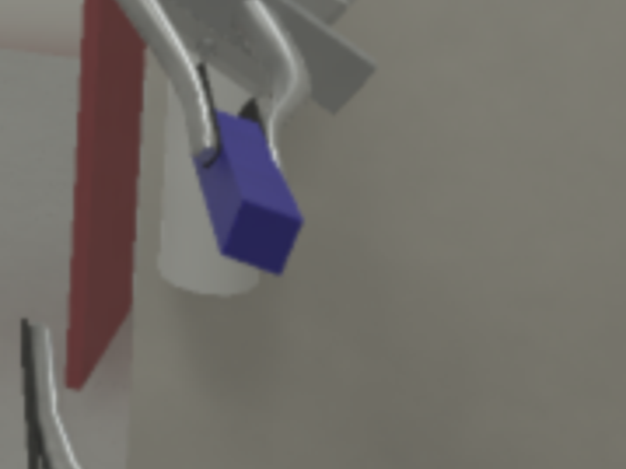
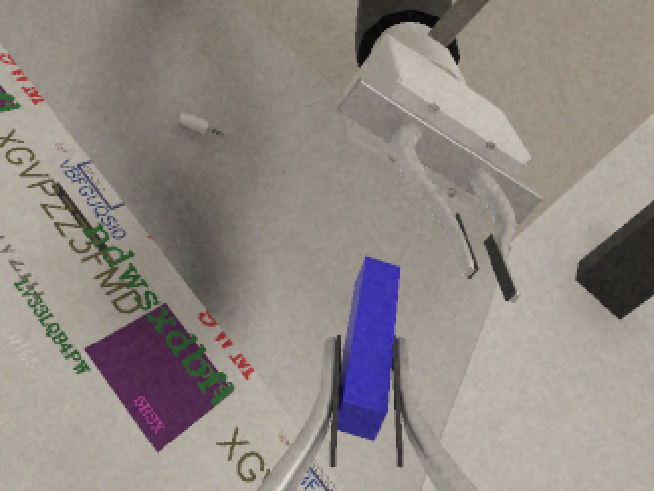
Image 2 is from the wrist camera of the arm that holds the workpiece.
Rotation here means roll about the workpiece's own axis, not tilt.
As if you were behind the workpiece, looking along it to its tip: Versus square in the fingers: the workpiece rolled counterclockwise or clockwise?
Clockwise

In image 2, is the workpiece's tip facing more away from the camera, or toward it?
Away
